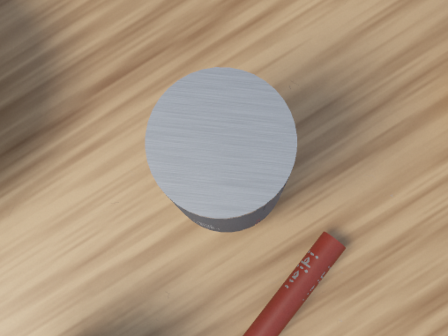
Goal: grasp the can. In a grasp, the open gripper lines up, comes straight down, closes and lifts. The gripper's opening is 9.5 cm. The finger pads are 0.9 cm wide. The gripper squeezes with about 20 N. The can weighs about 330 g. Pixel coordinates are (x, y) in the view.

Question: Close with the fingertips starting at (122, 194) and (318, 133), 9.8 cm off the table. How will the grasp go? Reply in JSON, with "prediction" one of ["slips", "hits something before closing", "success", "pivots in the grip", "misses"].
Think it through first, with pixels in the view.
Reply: Way in: clear.
The fingers overlap it by 2.4 cm from their tips.
Width at the pads: 6.5 cm
Once gripped, the pads press on it head-on.
Weight: about 330 g
Center of mass: (224, 161), 0.6 cm horizontally from the middle of where it's gripped
The pads can hold that.
Answer: {"prediction": "success"}
